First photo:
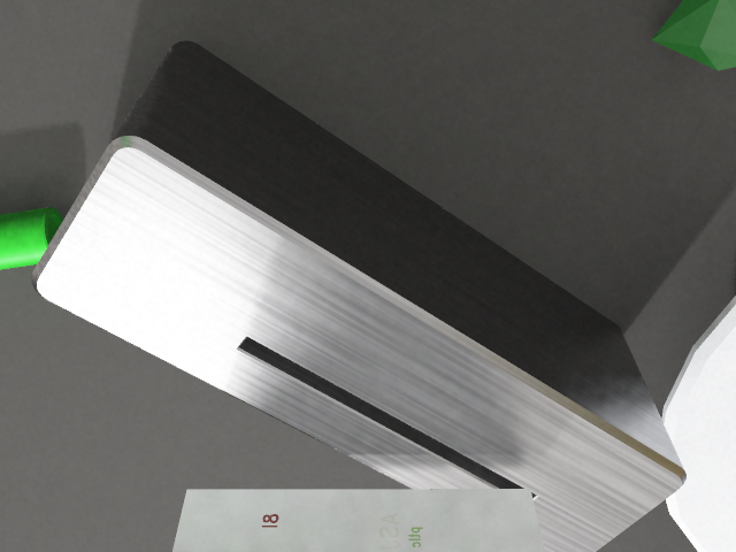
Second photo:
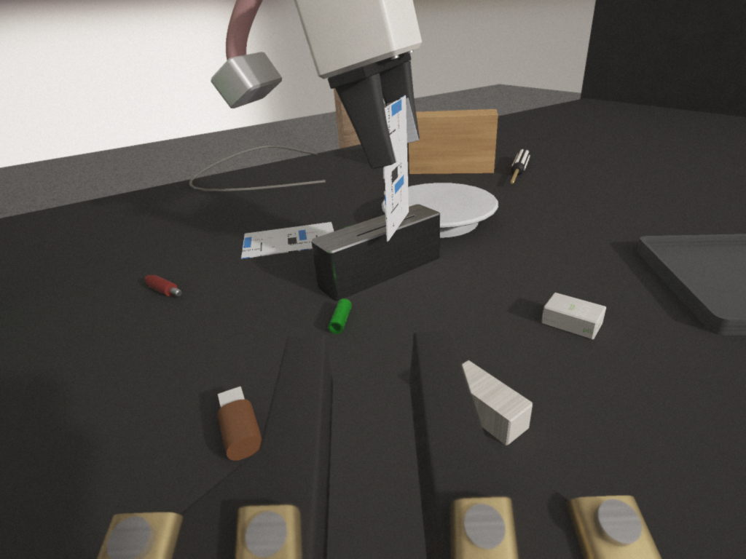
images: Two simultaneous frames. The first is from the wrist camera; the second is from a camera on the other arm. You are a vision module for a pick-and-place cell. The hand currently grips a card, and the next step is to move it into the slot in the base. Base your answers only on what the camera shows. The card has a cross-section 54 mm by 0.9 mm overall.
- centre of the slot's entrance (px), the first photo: [397, 427]
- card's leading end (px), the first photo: [359, 490]
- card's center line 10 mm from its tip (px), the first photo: [359, 541]
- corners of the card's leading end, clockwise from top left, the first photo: [195, 488], [521, 487], [520, 491], [196, 492]
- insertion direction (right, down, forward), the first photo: [-0.01, -0.55, 0.84]
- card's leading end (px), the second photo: [398, 225]
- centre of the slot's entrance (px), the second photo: [387, 225]
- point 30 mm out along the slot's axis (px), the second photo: [385, 186]
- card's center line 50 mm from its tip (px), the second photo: [395, 158]
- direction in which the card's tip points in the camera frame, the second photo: [0.06, 0.86, 0.50]
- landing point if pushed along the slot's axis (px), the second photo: [398, 229]
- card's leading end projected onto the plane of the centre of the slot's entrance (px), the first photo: [359, 477]

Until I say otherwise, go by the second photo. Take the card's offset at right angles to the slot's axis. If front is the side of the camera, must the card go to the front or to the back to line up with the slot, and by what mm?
To the back, 8.9 mm.

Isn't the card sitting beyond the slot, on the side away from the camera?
No

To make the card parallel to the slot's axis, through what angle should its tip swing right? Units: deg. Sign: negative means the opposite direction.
0

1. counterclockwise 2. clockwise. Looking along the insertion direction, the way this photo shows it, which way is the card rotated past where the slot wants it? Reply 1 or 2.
1

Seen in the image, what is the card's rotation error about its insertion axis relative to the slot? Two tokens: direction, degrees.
anticlockwise 36
